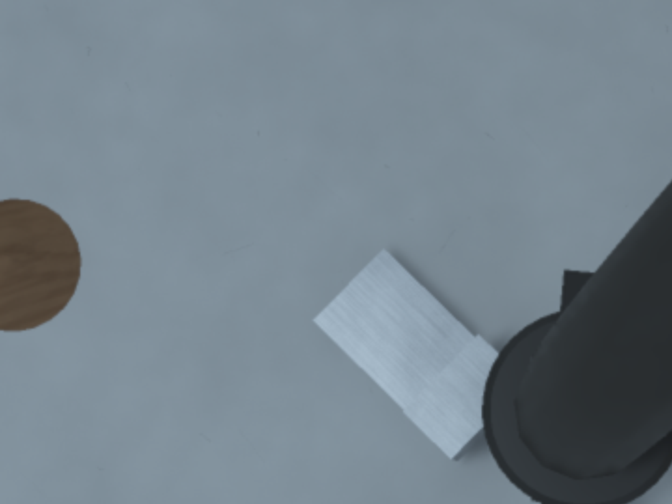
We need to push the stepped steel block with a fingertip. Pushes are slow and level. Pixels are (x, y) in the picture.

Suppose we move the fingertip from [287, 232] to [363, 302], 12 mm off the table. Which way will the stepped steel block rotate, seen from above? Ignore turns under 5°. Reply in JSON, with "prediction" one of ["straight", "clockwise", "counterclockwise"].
{"prediction": "straight"}
